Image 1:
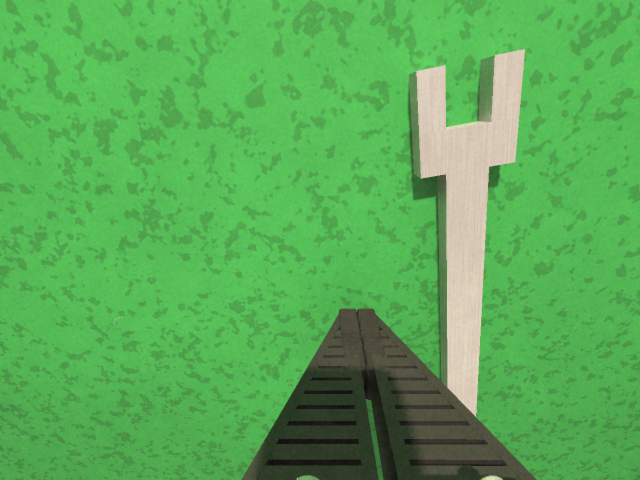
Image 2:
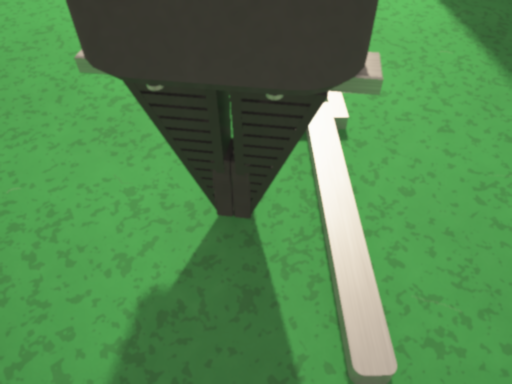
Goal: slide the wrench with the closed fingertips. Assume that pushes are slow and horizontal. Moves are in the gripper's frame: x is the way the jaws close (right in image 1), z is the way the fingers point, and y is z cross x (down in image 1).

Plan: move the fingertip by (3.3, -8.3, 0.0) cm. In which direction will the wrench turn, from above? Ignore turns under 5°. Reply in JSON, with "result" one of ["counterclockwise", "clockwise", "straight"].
{"result": "clockwise"}
